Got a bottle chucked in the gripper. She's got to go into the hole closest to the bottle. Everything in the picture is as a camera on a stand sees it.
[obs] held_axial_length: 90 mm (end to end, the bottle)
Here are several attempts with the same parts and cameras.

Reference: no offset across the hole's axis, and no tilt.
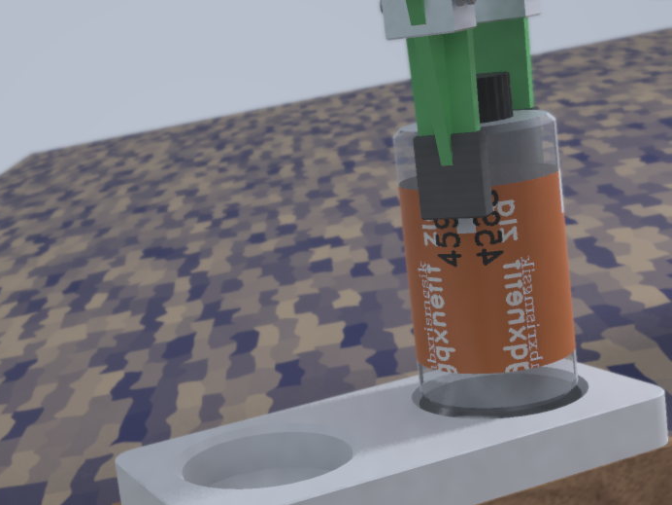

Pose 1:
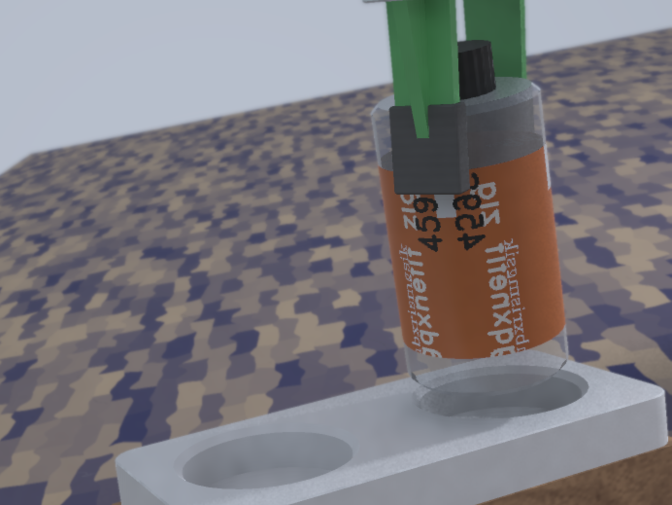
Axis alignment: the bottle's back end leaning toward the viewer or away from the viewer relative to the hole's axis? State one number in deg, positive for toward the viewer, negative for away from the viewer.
6

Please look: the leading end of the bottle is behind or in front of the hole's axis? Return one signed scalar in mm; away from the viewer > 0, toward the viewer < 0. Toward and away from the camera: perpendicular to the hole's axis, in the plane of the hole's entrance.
-8.7

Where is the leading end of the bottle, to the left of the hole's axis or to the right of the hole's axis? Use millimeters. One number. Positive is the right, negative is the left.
-2.4
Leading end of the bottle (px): (487, 366)
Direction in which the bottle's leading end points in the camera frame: [0.17, 0.95, 0.26]

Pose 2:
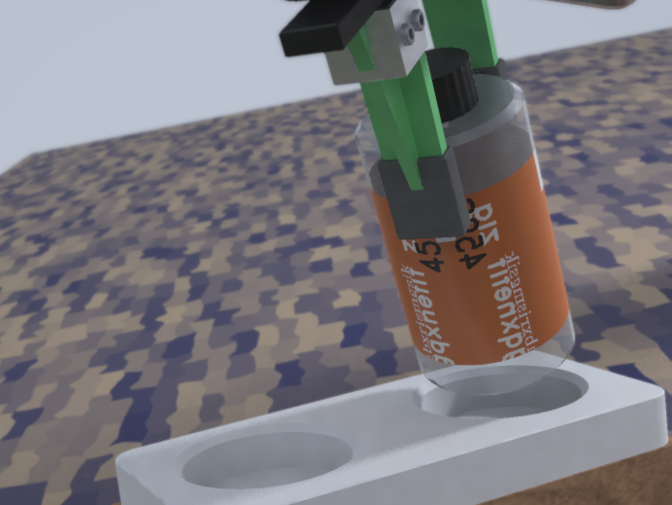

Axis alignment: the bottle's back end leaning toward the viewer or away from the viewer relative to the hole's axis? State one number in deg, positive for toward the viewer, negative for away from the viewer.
18

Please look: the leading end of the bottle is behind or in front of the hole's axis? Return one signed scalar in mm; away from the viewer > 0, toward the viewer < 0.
0.5

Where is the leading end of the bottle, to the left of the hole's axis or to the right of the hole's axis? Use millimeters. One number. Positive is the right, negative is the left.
0.5
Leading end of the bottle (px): (496, 352)
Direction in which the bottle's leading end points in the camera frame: [0.30, 0.85, 0.43]

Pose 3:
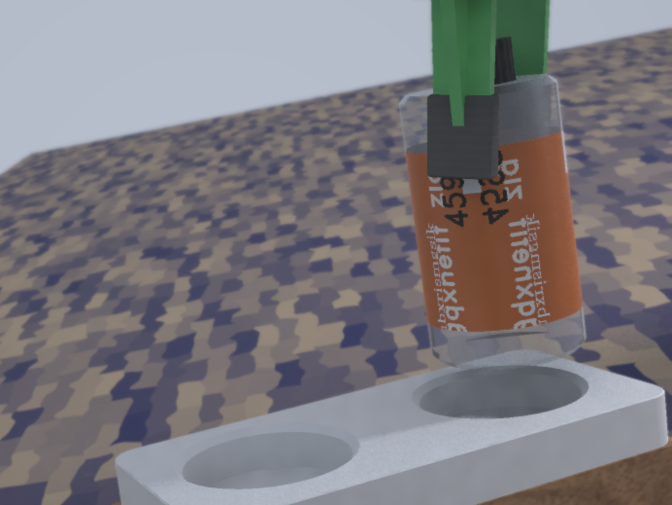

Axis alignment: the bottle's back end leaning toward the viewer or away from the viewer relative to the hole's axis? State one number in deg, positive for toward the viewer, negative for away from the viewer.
-1

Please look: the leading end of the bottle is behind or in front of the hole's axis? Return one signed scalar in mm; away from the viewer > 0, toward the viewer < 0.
9.9

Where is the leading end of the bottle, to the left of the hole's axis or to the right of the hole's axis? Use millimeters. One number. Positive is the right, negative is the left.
3.9
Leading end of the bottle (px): (508, 349)
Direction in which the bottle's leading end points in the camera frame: [0.15, 0.98, 0.16]

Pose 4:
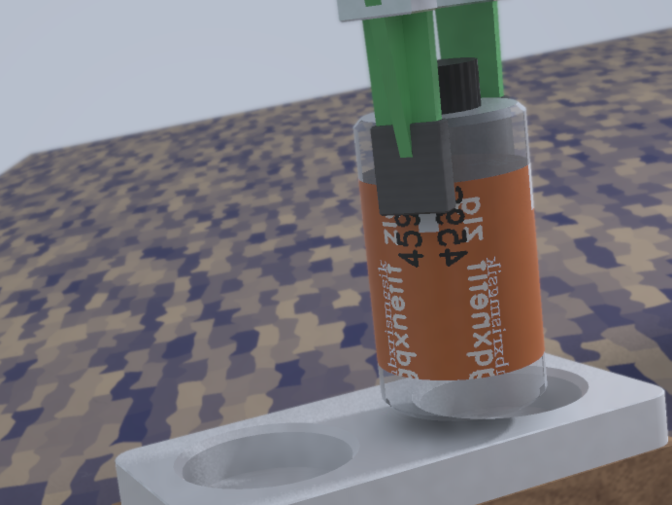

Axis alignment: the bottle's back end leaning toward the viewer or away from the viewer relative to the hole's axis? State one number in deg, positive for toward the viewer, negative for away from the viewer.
2

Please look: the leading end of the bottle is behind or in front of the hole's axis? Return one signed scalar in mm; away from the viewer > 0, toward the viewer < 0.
-21.1

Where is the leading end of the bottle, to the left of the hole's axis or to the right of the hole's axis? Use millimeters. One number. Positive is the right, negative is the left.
-9.7
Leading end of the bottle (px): (463, 394)
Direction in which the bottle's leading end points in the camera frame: [0.13, 0.97, 0.20]

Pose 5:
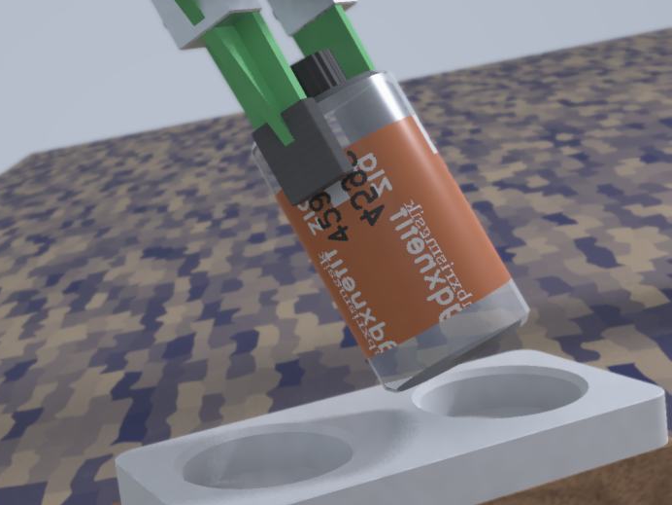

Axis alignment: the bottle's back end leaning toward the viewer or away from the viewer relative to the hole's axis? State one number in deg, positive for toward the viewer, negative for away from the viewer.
-10

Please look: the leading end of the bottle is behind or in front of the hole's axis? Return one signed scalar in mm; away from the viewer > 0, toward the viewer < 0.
-21.6

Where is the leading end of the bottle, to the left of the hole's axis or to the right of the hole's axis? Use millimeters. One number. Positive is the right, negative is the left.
-9.6
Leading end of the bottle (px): (460, 356)
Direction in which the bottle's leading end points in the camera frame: [0.49, 0.87, -0.08]

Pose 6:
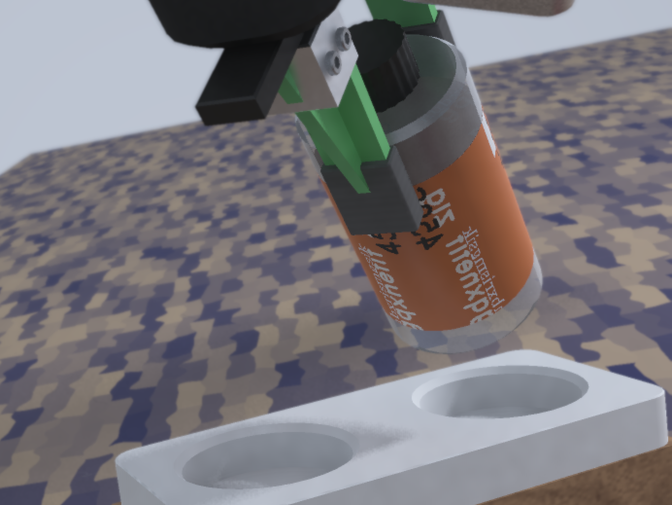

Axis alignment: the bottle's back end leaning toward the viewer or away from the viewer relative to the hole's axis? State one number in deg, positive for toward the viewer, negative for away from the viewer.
32

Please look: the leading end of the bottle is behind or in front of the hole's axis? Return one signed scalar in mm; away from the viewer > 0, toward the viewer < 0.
-2.7

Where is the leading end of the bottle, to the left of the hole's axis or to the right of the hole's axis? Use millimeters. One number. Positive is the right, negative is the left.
-6.7
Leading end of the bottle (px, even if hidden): (465, 297)
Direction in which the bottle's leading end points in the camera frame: [0.40, 0.69, 0.60]

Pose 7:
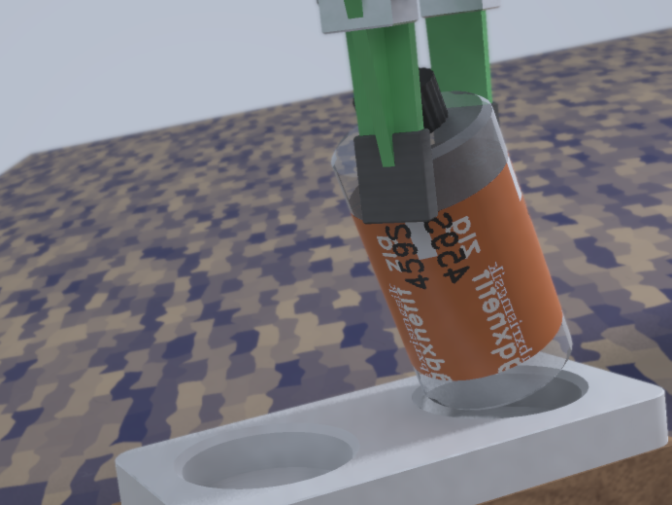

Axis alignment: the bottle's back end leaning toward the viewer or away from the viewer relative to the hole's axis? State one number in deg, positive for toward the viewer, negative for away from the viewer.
16

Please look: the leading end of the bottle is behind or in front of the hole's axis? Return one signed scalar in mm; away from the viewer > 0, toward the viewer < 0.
-0.1

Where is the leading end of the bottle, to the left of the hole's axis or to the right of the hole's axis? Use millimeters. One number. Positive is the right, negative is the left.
0.1
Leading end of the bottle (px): (496, 366)
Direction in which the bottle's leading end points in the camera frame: [0.39, 0.84, 0.38]
